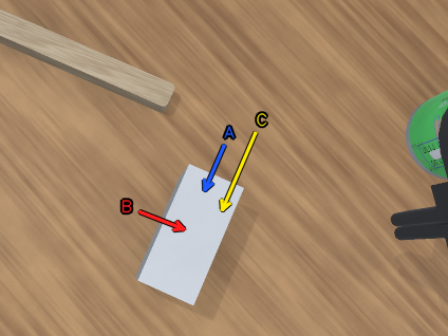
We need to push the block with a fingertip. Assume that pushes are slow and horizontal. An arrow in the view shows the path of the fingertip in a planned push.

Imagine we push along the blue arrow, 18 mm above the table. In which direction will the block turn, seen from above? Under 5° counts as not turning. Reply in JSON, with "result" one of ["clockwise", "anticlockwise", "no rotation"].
{"result": "no rotation"}
